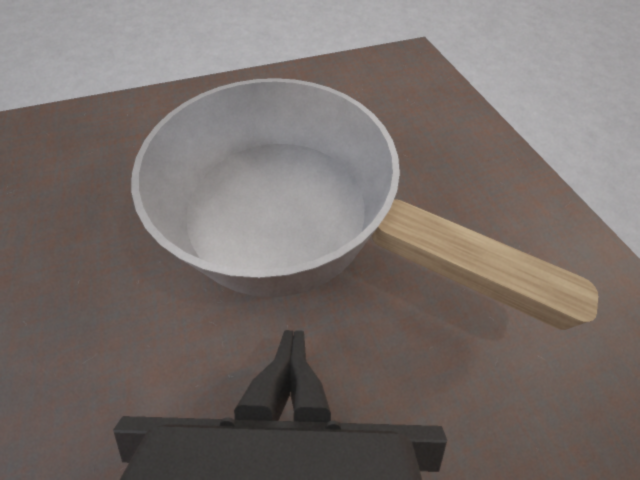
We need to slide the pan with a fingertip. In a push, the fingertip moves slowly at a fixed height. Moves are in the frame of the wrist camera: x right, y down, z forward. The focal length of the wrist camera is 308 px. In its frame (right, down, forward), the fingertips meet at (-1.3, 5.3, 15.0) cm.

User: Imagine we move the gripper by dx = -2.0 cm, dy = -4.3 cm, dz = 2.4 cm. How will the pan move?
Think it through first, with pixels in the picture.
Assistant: The push goes from (293, 348) to (261, 258).
In the picture, it goes mostly up.
The center of mass is at (283, 197).
The push's line passes left of the center of mass.
Pushing up, left of the center of mass, turns it clockwise.
Answer: It slides, and turns clockwise by about 10° (seen from above).
